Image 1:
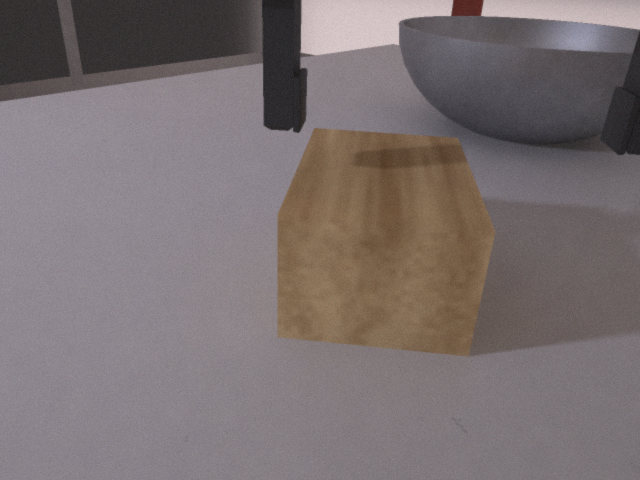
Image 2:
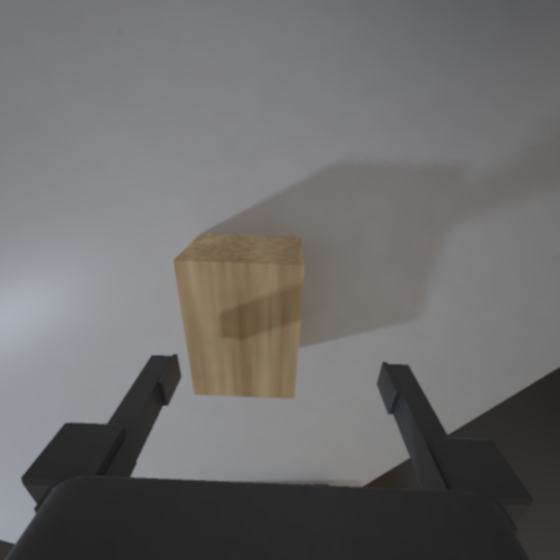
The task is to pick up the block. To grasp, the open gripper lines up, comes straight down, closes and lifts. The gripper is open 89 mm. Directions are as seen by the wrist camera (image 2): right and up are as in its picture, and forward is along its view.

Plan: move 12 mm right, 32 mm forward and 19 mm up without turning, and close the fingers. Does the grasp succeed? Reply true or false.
false
